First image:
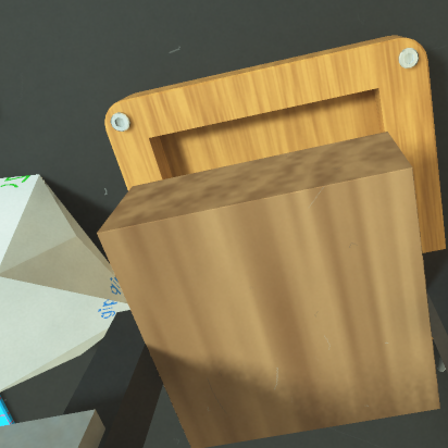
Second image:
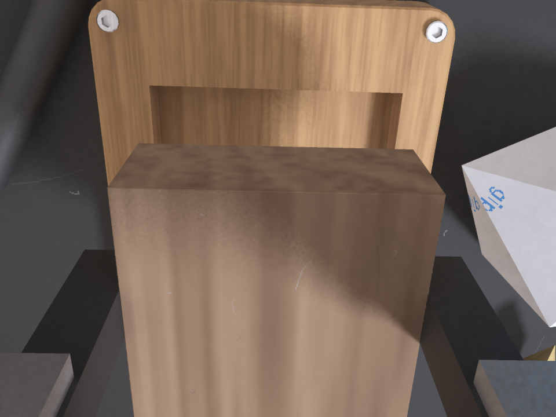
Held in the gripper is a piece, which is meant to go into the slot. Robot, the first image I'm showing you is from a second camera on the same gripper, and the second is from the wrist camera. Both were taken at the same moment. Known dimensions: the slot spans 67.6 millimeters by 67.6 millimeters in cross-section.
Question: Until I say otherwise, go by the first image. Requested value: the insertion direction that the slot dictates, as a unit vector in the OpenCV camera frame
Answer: [0.00, -0.42, 0.91]
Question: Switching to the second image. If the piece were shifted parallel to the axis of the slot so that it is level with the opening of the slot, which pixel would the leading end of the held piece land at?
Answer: (273, 202)
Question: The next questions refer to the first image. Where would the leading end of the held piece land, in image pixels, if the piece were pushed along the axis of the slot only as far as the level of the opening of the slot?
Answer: (286, 220)
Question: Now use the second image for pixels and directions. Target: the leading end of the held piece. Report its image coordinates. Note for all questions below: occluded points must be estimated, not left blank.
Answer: (273, 264)
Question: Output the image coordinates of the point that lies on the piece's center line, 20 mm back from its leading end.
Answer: (273, 314)
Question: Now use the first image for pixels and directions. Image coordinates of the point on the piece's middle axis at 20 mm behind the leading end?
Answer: (285, 316)
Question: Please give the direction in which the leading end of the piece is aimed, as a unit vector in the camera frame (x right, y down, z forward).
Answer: [-0.01, -0.45, 0.89]
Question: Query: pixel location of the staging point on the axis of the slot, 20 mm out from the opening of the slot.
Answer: (286, 248)
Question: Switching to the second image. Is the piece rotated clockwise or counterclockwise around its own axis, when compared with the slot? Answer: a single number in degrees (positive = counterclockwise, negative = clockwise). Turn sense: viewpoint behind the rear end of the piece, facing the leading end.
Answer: 0
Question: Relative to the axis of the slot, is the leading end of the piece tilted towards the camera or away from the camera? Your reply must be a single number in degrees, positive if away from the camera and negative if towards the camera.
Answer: 2
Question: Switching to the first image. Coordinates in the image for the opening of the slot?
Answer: (286, 220)
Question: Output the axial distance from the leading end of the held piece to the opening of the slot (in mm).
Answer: 33 mm
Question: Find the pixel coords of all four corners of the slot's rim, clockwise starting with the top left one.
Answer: (148, 138), (378, 87), (406, 291), (212, 327)
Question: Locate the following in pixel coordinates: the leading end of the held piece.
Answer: (285, 269)
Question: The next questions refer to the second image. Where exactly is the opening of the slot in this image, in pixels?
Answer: (273, 202)
